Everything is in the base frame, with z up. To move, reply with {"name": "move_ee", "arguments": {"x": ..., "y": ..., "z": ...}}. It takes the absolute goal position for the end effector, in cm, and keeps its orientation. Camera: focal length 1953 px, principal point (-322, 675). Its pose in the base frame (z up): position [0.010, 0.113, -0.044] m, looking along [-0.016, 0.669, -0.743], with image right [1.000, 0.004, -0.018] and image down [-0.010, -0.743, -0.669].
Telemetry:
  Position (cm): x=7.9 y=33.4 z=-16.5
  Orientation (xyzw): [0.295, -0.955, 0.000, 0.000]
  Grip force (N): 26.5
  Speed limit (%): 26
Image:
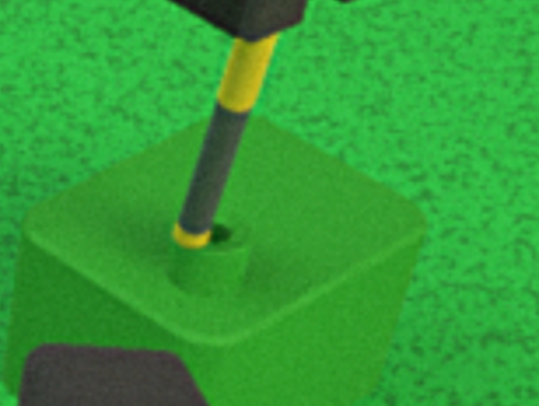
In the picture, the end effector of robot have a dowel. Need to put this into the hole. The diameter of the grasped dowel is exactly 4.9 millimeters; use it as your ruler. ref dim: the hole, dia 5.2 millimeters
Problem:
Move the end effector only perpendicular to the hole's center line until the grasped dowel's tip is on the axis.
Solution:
{"name": "move_ee", "arguments": {"x": 8.3, "y": 33.7, "z": -16.5}}
